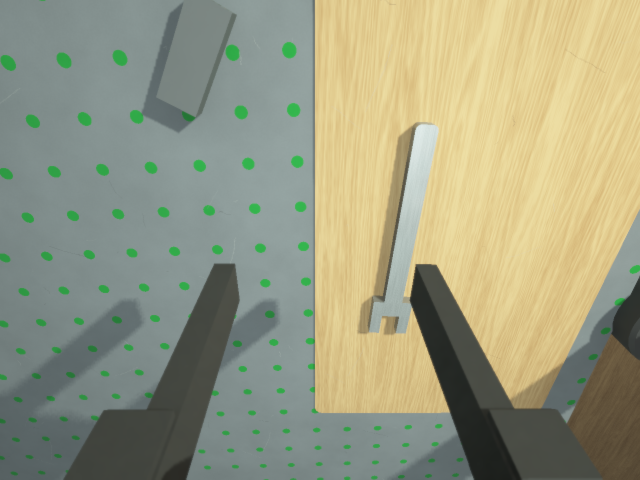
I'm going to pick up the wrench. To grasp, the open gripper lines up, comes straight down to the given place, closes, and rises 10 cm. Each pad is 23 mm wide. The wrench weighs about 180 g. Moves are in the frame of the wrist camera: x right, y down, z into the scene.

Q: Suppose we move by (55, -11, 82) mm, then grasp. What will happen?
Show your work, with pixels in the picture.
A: Open fingertips: (336, 253) and (456, 254)
Their height above the table: 4 mm
Way in: clear.
The fingers overlap it by 4 mm from their tips.
Width at the pads: 14 mm
Once gripped, the pads press on it head-on.
Weight: about 180 g
Center of mass: (401, 252), 1 mm horizontally from the middle of where it's gripped
The pads can hold that.
Answer: It's held firmly, and lifts cleanly.

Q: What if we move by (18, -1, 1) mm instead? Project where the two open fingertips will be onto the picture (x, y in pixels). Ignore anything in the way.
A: (272, 278) and (444, 279)

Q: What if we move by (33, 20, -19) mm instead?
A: (298, 329) and (492, 330)

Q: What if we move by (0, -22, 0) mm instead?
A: (237, 239) and (412, 240)

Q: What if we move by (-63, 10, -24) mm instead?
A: (86, 310) and (287, 310)
